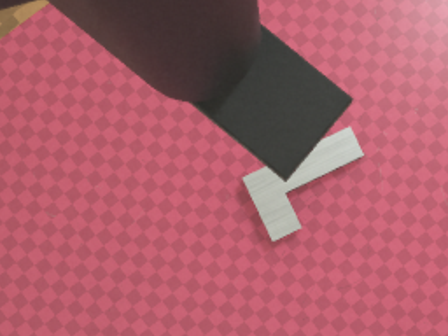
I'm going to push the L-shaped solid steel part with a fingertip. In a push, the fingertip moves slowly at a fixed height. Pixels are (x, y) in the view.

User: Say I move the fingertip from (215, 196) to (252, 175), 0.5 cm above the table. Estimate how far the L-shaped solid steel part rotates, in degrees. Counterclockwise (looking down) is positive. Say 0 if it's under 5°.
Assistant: -9

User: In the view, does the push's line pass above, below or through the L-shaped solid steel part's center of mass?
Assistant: Above it

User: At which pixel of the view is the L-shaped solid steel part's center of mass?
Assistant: (297, 179)

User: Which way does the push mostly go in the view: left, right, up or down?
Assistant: right
